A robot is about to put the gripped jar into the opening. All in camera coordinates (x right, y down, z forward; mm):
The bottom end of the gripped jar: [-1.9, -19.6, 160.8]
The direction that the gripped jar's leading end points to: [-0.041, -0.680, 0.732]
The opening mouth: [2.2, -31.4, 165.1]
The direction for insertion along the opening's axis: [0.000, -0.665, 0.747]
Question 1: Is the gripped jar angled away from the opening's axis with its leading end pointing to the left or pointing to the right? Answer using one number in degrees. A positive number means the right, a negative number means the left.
-2

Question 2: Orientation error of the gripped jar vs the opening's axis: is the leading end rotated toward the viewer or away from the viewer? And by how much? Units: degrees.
1° toward

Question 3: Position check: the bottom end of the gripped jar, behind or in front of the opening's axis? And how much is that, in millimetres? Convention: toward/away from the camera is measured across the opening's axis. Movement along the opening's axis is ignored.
5.9 mm behind

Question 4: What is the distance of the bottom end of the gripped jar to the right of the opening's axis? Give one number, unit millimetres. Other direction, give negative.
-4.1
